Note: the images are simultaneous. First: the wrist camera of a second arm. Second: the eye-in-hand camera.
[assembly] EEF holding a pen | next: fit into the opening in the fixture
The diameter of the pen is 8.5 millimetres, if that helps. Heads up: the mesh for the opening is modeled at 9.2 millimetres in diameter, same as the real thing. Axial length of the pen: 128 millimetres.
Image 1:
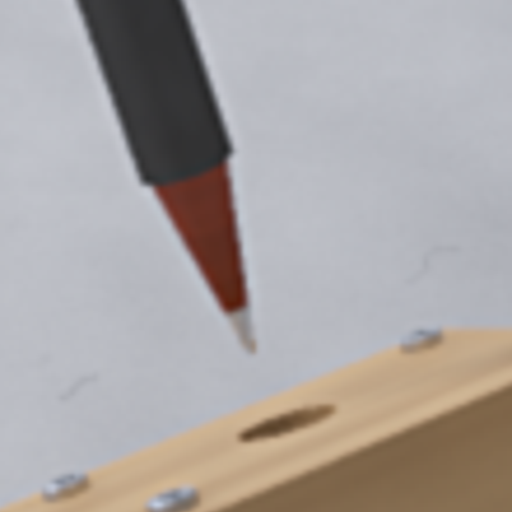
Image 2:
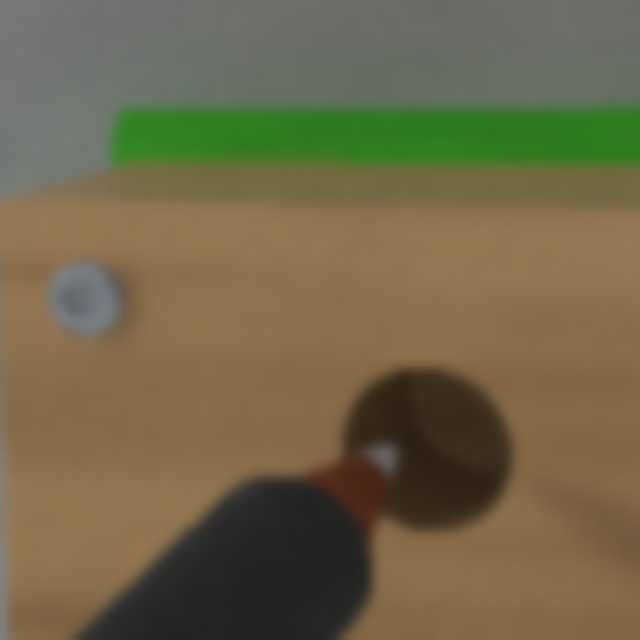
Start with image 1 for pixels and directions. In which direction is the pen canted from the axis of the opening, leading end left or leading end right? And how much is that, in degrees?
Right, 1.7°
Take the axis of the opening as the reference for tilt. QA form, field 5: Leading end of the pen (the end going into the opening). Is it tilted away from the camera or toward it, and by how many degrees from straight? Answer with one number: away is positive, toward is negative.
10.1°
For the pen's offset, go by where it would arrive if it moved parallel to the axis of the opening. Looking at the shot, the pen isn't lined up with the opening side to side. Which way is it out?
Left
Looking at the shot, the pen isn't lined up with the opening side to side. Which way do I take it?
Right
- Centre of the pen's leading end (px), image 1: [251, 353]
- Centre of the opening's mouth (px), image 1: [287, 422]
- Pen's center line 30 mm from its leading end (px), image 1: [140, 30]
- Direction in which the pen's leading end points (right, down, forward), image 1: [0.31, 0.88, 0.37]
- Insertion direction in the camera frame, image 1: [0.29, 0.93, 0.20]
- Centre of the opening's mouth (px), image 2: [426, 450]
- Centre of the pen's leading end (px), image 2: [387, 453]
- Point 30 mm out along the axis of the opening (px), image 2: [322, 545]
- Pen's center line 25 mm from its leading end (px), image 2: [241, 608]
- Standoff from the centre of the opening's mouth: 6.9 mm
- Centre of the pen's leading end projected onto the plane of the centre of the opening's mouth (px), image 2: [408, 434]
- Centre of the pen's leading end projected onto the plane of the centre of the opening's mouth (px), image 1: [274, 426]
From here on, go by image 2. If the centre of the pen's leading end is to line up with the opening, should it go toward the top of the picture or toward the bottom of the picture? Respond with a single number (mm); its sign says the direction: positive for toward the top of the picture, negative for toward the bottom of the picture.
-0.8
